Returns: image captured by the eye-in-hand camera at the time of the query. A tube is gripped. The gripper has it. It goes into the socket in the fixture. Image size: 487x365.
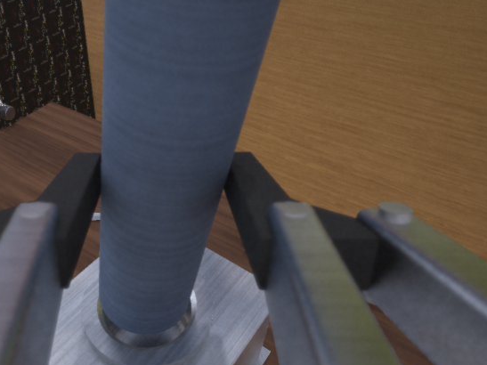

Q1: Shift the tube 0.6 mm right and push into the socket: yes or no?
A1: No. Tilt the tube's rear end 6 degrees left and 4 degrees away from the camera, pivoting on its tip. Then make that move, and slide it straight in.
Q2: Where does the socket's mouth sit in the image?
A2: [146, 302]
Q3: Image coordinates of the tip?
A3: [144, 291]
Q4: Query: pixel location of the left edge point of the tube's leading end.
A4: [98, 290]
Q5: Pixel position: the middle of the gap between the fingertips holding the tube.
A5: [162, 169]
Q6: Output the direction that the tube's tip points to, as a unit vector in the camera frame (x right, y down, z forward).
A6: [-0.09, 0.72, 0.68]
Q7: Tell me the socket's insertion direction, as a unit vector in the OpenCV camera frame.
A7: [0.03, 0.77, 0.64]
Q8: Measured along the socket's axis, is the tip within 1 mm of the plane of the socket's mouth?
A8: No
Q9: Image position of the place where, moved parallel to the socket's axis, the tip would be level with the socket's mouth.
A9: [144, 301]
